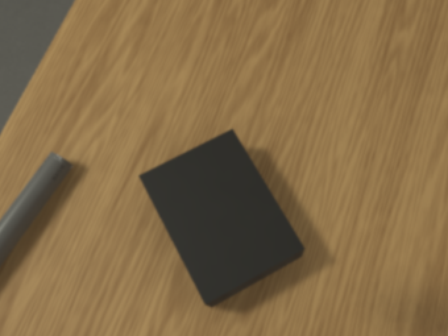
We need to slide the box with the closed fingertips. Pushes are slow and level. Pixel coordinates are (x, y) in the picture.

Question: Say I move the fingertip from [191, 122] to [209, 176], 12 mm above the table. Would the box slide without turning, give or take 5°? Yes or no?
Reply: Yes
